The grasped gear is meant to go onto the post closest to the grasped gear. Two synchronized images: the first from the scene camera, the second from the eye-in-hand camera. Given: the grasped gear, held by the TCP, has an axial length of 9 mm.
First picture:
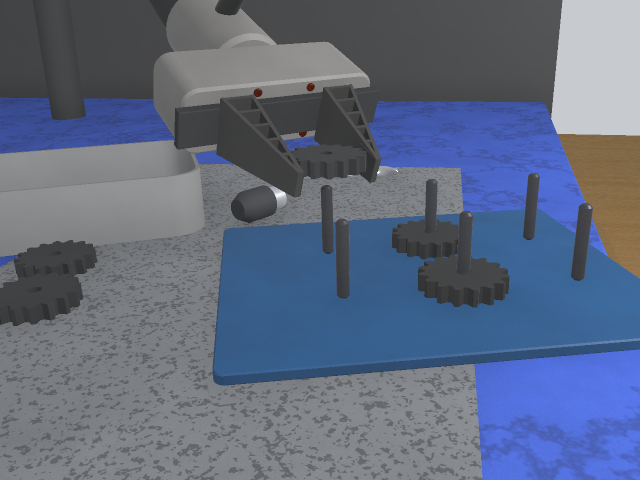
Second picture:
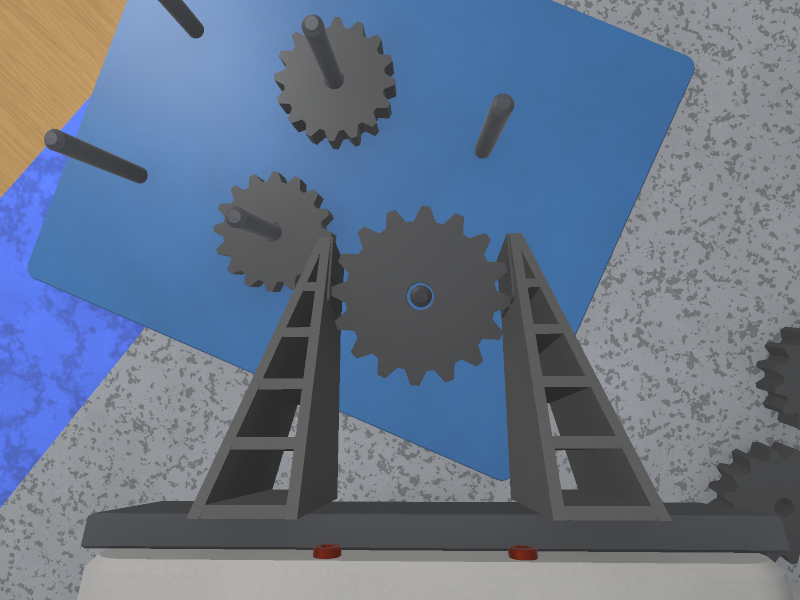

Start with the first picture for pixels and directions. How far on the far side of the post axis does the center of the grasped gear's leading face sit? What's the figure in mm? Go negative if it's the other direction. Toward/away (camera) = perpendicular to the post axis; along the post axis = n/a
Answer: 0.0
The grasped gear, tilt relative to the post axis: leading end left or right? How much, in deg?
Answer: 0°
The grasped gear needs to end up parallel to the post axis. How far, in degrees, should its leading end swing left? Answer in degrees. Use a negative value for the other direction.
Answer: 0
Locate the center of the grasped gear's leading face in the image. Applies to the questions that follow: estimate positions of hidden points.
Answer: [326, 168]
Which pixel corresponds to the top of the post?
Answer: [326, 185]
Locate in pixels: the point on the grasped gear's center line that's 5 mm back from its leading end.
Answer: [326, 159]
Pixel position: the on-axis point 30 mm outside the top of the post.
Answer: [324, 130]
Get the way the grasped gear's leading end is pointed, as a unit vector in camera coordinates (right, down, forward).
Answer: [0.02, 0.93, 0.36]
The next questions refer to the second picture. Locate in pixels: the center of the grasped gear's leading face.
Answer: [420, 296]
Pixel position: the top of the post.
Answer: [421, 296]
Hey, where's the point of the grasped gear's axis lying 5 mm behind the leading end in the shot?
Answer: [420, 296]
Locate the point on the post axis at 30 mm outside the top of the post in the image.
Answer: [421, 297]
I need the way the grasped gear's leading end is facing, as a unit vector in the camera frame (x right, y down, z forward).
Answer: [0.04, -0.03, 1.00]
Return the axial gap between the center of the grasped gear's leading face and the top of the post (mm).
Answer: 9.6
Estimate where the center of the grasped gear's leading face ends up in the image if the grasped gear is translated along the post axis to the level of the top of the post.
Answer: [420, 296]
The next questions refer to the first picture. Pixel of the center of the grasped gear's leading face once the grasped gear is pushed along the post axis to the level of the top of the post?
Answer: [326, 185]
